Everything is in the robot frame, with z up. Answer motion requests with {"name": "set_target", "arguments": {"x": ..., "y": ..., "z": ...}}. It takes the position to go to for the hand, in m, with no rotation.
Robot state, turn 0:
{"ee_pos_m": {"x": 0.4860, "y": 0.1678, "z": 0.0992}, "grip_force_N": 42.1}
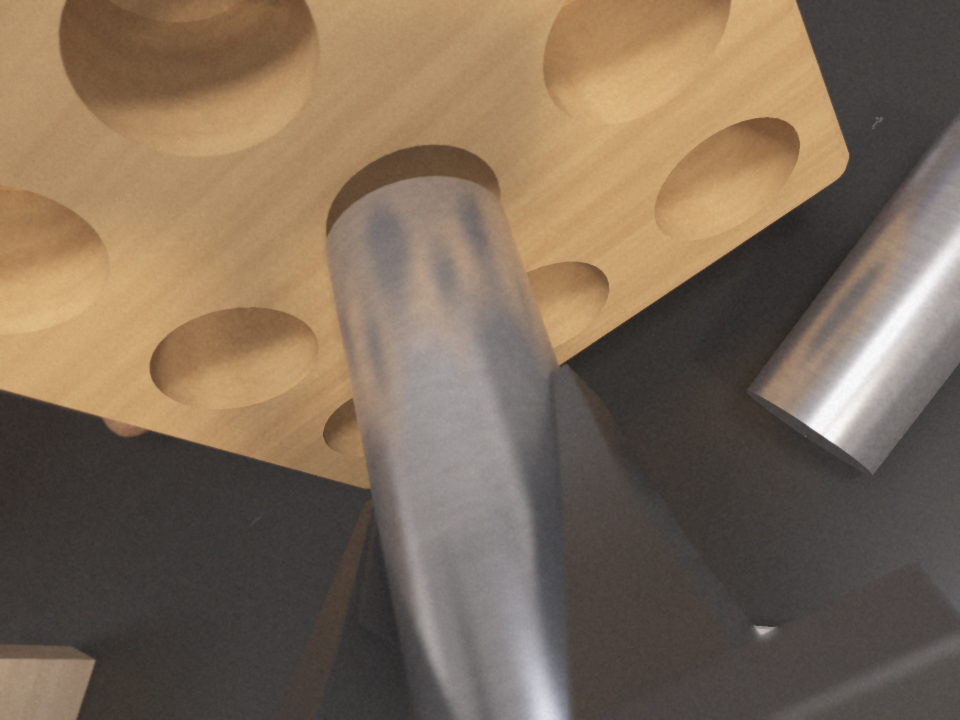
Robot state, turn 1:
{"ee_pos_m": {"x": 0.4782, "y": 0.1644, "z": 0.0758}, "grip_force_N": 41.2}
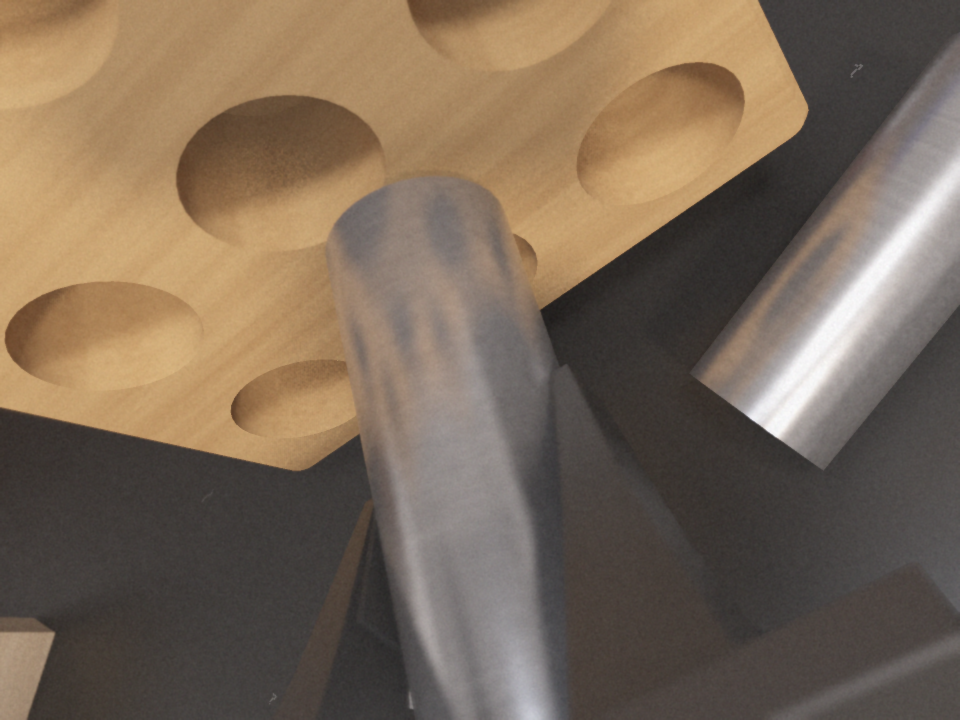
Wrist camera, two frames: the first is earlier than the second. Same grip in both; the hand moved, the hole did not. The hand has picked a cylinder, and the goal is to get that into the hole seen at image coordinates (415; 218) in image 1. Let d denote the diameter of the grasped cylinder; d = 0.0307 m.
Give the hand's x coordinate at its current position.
0.4782 m
